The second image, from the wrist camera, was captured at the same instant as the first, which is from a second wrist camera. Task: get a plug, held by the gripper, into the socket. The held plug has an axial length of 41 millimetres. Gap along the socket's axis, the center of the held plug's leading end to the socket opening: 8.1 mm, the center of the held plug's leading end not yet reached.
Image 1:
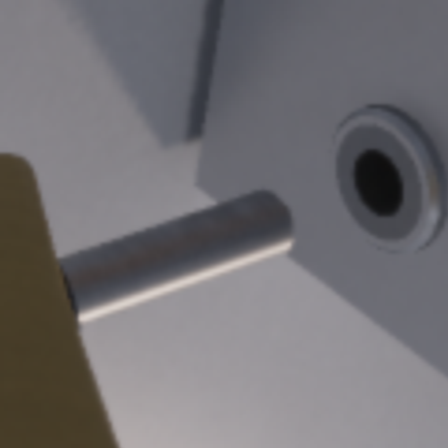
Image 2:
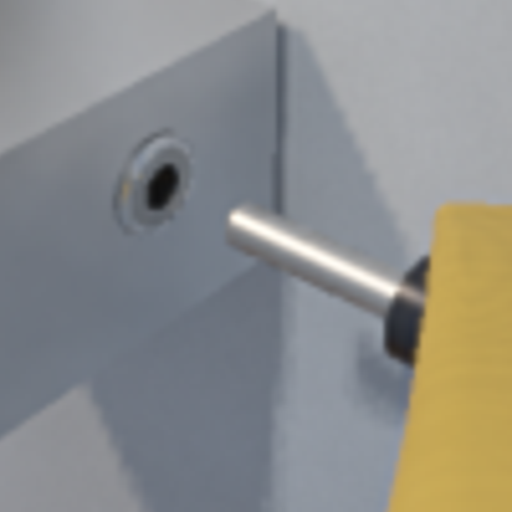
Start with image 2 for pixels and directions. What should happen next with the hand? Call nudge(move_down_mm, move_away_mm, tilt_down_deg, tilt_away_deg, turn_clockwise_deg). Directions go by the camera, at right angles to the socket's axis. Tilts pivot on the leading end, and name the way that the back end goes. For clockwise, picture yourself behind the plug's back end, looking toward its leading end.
nudge(0.0, 0.0, 0, -1, 0)
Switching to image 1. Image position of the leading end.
(277, 219)
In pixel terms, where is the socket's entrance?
(378, 182)
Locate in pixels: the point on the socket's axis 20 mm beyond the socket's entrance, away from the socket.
(118, 278)
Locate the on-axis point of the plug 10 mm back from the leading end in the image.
(144, 266)
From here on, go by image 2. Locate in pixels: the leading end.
(236, 222)
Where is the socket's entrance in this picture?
(161, 187)
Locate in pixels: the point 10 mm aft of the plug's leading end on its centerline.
(334, 267)
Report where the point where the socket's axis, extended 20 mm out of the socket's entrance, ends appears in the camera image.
(352, 275)
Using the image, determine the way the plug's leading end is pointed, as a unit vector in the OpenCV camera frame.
[-0.83, -0.36, 0.43]
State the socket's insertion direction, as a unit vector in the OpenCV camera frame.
[-0.82, -0.36, 0.44]
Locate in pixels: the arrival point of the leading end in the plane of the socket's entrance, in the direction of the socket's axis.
(161, 187)
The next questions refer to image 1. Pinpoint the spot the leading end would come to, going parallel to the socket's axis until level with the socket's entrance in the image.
(378, 182)
